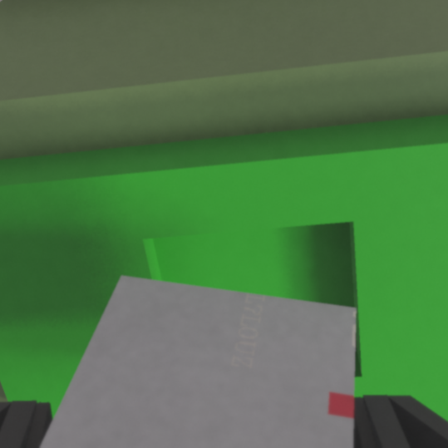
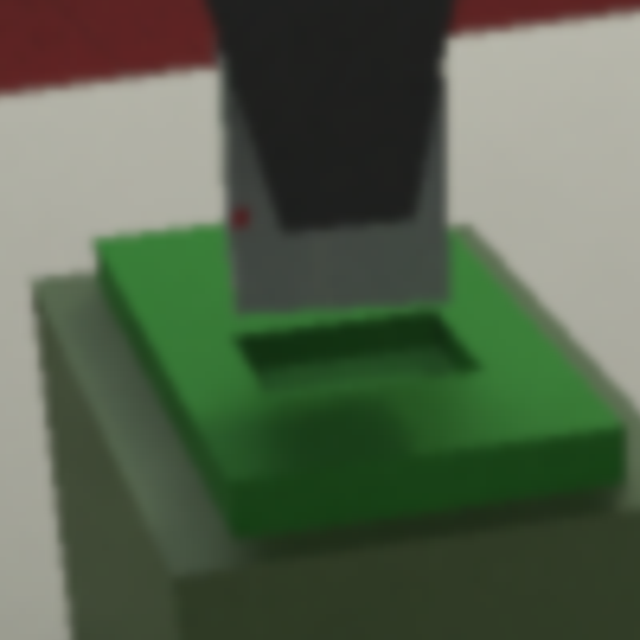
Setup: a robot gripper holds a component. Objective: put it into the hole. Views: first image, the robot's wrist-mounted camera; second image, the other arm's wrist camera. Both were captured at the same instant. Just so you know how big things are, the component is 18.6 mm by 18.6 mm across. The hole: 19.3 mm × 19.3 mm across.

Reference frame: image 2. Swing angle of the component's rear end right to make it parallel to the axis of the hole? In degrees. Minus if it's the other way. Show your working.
Leading end at (335, 263)
10 mm back along its center line: (331, 159)
If it were straight, that would be at (326, 153)
The difference has a component of 4.5 px right
At about 11.5 px/mm, that's 4.5 / 11.5 = 0.4 mm
Its rear end leans asin(0.4 / 10) = 2° that way, so its leading end points left
So: -2
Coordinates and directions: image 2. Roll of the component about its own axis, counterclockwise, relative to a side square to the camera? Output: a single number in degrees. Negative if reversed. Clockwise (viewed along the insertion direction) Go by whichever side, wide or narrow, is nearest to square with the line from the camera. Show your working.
Across its leading end, its midline runs from (229, 269) to (440, 257)
Square to the camera, that would run from (229, 266) to (440, 260)
So it's rolled about 3° counterclockwise
So: 3
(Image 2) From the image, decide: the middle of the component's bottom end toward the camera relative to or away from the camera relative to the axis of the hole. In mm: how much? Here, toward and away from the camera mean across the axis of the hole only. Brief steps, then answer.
Image 2: leading end at (335, 263), hole at (354, 353)
Image 1: leading end at (233, 374), hole at (257, 311)
Let g be the gap along the axis, d the offset away from image 2's camera, and s the offset to the right in image 2
s ≈ -1.1 mm
In image 2 it looks 8.0 mm out along the axis: 0.95 g + 0.31 d = 8.0
In image 1 it looks -2.1 mm across the axis (right is positive): 1.0 d - 0.09 s = -2.1
Solving: g = 9.1 mm, d = -2.2 mm
So: toward, 2.2 mm
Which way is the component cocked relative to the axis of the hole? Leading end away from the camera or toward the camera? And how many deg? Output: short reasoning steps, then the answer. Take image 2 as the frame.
Leading end at (335, 263)
10 mm back along its center line: (331, 159)
If it were straight, that would be at (326, 153)
The difference has a component of 4.5 px toward the camera
At about 3.02 px/mm, that's 4.5 / 3.02 = 1.5 mm
Its rear end leans asin(1.5 / 10) = 9° that way, so its leading end points away from the camera
So: away, 9°
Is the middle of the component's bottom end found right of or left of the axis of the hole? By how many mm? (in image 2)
left, 1.1 mm
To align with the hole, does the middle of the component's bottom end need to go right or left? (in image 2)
right
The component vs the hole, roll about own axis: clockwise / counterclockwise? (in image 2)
clockwise
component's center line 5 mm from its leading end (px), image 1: (222, 424)
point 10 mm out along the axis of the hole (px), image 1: (258, 393)
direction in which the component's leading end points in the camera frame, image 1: [0.21, -0.48, 0.85]
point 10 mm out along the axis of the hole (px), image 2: (346, 246)
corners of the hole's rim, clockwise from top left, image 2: (229, 335), (435, 309), (485, 370), (269, 400)
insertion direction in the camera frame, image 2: [0.05, 0.92, 0.39]
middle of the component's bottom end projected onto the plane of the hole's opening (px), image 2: (343, 361)
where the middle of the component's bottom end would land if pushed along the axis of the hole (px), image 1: (235, 300)
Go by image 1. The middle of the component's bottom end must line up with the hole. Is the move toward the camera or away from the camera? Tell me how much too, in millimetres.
away, 1.3 mm
